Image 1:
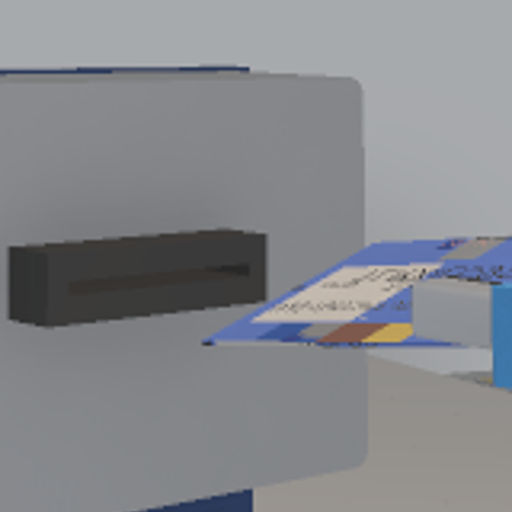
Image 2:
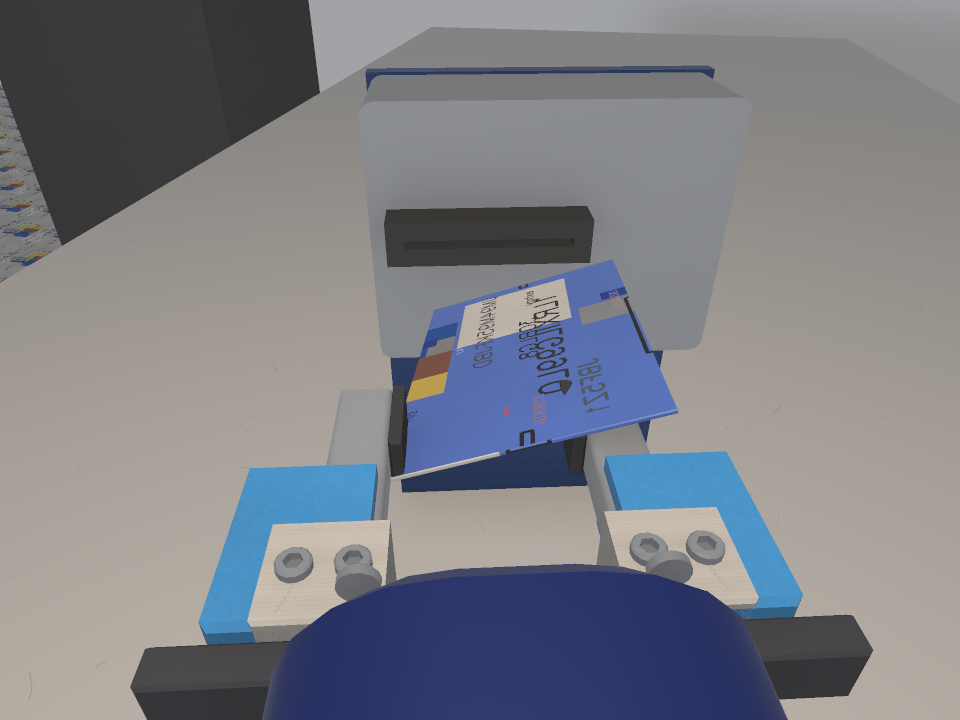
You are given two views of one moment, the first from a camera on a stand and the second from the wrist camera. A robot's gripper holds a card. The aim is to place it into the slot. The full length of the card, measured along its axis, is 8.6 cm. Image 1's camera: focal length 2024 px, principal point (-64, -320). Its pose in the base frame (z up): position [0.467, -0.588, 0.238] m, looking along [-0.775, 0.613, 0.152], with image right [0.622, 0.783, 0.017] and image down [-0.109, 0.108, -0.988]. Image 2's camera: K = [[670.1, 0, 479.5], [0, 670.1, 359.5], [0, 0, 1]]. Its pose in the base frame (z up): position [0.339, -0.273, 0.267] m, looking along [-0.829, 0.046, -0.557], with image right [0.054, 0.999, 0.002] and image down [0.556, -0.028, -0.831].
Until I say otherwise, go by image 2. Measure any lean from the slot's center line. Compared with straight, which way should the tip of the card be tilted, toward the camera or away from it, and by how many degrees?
Toward the camera, 9°

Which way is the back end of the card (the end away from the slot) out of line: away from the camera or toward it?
Toward it

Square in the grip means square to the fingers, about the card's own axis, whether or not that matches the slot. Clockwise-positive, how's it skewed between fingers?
-17°

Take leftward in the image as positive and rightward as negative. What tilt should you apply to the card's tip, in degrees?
4°

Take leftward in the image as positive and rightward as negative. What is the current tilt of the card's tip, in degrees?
-4°

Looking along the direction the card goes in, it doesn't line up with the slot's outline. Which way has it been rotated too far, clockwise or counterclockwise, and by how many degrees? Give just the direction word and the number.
counterclockwise 18

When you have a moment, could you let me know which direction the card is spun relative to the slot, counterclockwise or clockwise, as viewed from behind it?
Counterclockwise
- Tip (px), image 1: (290, 292)
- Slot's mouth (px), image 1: (162, 278)
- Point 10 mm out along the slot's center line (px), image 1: (194, 284)
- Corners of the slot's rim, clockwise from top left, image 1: (69, 281), (248, 263), (248, 276), (68, 295)
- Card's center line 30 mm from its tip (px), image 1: (391, 289)
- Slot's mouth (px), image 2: (489, 244)
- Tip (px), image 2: (521, 286)
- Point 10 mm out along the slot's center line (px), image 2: (491, 256)
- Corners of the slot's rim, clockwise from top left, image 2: (404, 241), (574, 238), (573, 246), (404, 249)
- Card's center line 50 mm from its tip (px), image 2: (522, 360)
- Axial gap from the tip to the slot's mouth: 31 mm
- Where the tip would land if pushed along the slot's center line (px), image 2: (511, 242)
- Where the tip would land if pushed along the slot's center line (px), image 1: (185, 274)

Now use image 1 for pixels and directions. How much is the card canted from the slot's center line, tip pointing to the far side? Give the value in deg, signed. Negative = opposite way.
7
